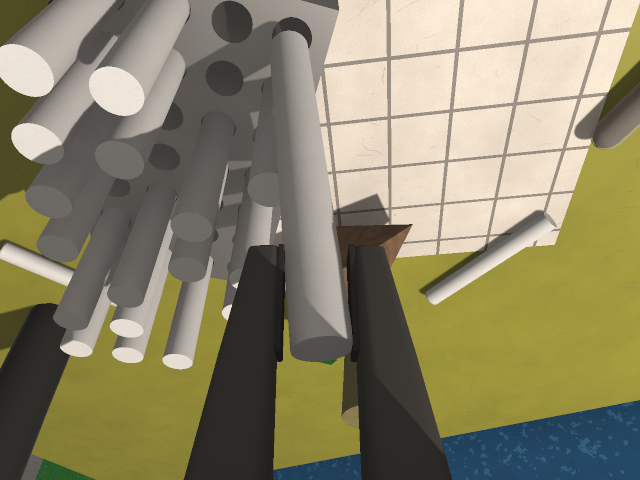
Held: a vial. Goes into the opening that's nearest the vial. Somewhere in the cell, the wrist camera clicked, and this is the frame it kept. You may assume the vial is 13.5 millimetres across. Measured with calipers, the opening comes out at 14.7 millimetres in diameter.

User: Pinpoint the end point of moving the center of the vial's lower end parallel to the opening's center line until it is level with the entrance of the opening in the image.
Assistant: (289, 36)
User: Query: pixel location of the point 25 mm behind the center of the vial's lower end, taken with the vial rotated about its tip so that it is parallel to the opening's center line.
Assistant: (285, 80)
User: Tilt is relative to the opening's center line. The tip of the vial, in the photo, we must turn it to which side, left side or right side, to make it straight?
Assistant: right
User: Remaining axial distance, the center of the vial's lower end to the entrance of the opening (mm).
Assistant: 9.1 mm
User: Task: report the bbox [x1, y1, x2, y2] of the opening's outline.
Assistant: [271, 17, 311, 57]
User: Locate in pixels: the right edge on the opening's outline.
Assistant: (311, 40)
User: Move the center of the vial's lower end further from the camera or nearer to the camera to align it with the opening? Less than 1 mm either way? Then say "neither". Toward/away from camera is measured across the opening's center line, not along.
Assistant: neither
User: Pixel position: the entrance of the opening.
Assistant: (291, 38)
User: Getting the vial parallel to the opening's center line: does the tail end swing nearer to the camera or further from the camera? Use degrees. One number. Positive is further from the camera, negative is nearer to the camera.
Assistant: -8
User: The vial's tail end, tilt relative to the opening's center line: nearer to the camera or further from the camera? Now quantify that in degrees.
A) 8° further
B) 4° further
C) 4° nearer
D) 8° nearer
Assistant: A
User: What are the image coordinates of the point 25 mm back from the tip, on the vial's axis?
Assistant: (293, 91)
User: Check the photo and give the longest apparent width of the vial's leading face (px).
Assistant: 35
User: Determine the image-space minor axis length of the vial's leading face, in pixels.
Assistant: 32
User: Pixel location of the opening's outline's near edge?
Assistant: (293, 17)
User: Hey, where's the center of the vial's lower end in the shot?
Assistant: (288, 47)
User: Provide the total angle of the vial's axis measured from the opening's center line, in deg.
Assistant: 10
